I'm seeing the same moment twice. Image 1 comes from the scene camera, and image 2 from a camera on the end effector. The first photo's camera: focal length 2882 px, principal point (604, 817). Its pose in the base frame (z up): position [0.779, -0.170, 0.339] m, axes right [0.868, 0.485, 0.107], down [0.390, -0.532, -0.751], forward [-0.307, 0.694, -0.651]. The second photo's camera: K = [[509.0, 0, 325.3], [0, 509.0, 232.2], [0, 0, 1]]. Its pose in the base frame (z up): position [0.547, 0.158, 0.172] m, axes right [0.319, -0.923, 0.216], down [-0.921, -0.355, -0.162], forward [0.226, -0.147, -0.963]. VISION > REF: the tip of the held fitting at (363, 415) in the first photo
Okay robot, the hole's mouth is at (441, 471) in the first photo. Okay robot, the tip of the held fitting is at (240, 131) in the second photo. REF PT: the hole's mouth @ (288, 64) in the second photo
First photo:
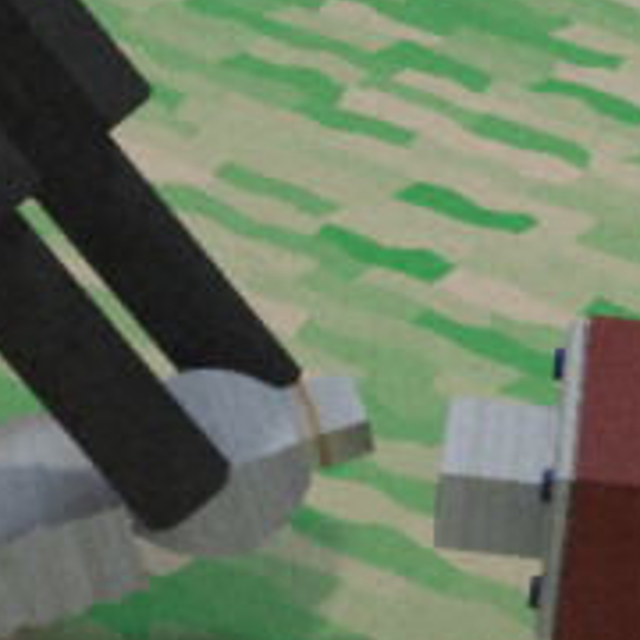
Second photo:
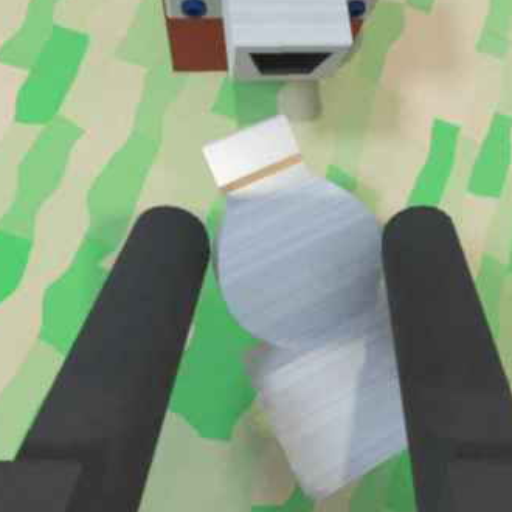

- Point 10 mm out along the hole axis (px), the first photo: (378, 464)
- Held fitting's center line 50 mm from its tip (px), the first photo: (61, 508)
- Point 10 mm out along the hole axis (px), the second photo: (295, 113)
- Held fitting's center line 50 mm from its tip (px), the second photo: (343, 368)
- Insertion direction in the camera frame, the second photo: [-0.13, -0.98, 0.14]
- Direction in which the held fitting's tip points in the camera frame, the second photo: [-0.38, -0.90, -0.20]
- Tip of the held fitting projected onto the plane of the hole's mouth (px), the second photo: (232, 61)
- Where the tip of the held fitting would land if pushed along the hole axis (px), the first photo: (447, 425)

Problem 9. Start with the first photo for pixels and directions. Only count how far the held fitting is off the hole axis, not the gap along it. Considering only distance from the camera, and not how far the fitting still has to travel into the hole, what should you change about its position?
Move it closer to the camera

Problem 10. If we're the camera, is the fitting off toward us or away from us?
away from us

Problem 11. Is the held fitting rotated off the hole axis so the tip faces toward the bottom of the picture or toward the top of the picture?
Up

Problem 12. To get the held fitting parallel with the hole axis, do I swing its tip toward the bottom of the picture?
Yes

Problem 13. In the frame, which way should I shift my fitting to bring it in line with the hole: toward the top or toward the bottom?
bottom

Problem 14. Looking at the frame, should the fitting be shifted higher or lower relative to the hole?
Lower

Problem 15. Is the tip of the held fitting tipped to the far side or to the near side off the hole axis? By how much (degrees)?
Far side, 7.8°
